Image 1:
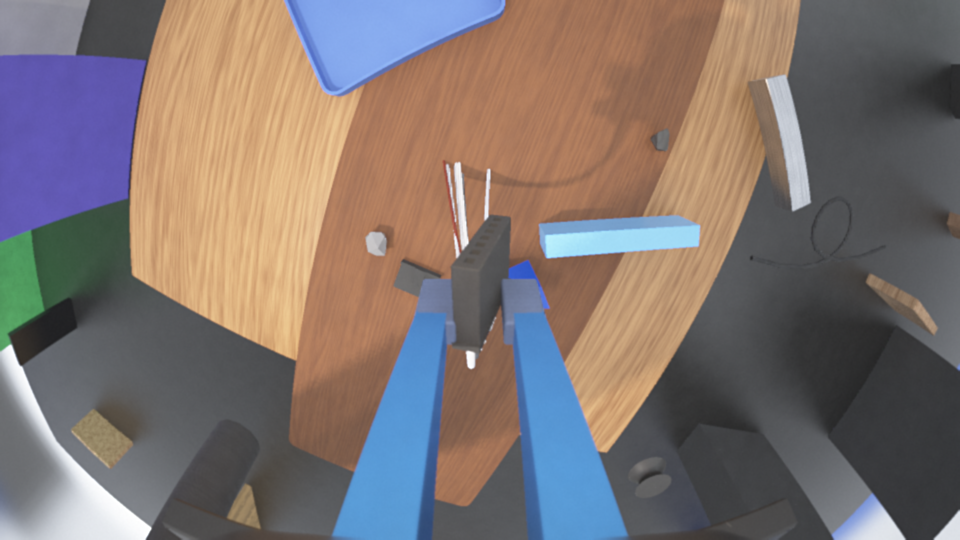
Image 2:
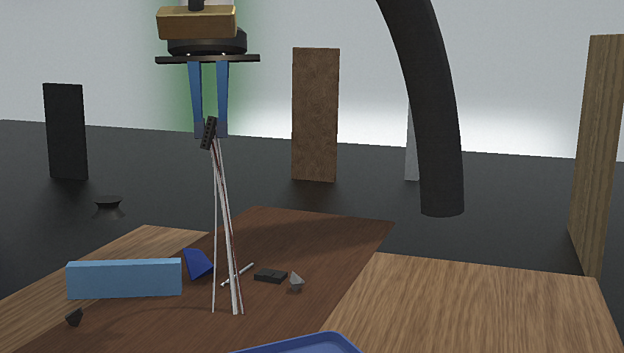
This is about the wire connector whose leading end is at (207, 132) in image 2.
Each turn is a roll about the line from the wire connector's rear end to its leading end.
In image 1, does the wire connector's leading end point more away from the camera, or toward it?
Toward
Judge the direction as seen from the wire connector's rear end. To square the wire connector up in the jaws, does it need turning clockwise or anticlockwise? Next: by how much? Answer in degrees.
17° clockwise
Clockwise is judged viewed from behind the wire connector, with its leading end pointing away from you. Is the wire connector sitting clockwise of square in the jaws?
No
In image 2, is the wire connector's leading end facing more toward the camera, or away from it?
Toward
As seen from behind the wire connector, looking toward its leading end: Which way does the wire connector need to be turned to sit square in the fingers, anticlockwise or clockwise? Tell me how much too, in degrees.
17° clockwise
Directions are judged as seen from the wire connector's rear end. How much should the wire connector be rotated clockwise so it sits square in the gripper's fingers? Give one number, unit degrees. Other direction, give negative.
17
